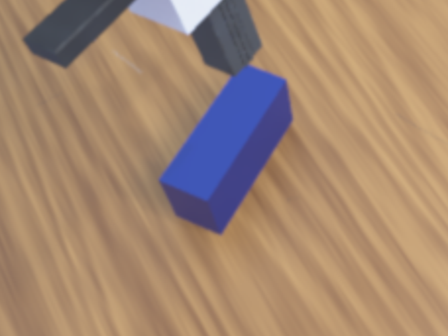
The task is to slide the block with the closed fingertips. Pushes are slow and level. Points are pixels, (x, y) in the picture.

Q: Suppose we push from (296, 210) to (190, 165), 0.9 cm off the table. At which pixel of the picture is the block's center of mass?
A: (231, 147)

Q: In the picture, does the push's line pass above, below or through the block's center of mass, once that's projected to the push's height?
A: Below it

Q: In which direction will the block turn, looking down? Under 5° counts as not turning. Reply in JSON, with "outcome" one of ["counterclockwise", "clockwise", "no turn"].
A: {"outcome": "clockwise"}
